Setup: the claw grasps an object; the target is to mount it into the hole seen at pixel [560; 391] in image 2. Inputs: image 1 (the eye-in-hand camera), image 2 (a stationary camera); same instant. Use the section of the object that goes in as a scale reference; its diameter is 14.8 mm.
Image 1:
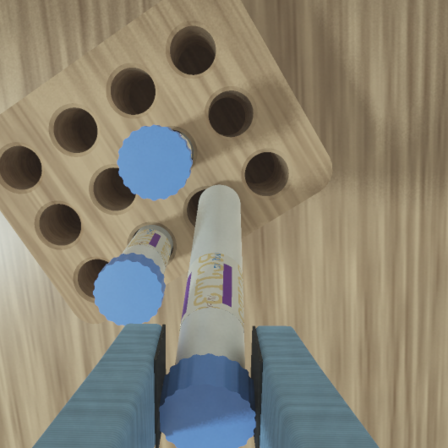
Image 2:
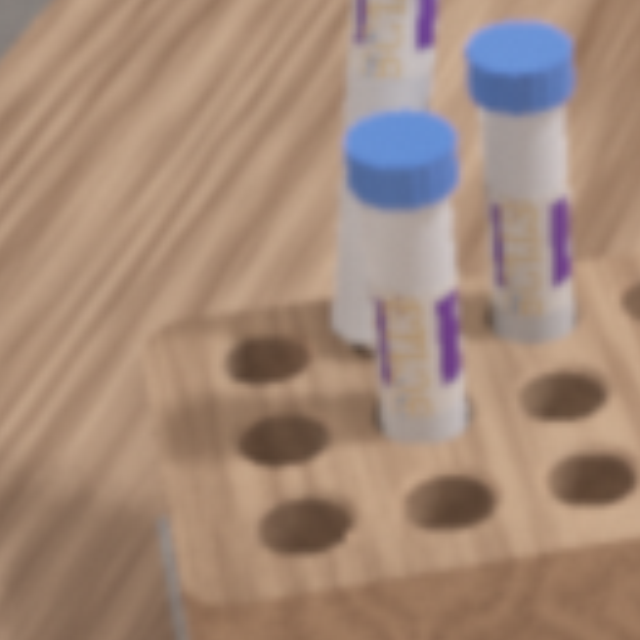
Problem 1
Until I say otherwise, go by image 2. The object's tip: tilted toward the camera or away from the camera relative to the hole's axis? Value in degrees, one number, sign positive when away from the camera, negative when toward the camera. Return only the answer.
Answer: -13
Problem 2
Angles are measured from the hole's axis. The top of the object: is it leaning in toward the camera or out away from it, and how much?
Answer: Out away from the camera, 13 degrees
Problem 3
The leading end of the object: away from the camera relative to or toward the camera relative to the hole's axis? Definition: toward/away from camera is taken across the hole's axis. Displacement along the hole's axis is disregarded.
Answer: Away
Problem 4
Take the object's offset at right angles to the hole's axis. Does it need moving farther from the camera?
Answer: No.
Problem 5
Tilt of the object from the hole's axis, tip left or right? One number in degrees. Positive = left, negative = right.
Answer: 8
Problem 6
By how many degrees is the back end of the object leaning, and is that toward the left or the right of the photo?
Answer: 8°, toward the right.
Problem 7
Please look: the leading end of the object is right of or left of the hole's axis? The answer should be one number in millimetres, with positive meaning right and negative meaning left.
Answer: -32.8
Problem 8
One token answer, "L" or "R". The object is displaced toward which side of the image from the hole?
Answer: L
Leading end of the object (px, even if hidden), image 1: (219, 203)
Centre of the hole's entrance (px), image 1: (114, 189)
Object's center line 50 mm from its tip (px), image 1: (215, 275)
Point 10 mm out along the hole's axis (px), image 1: (108, 193)
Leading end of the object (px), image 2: (372, 332)
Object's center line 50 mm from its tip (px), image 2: (390, 70)
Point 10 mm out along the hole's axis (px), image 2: (558, 346)
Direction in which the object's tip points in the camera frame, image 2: [-0.11, 0.91, 0.39]
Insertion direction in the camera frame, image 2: [0.00, 0.80, 0.60]
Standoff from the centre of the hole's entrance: 1.9 mm
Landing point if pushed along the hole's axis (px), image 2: (373, 340)
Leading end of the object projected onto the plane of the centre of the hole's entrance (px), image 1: (219, 202)
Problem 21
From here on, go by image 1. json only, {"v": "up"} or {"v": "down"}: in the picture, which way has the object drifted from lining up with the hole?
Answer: {"v": "down"}
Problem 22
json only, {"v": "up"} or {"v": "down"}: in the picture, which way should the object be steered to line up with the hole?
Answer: {"v": "up"}
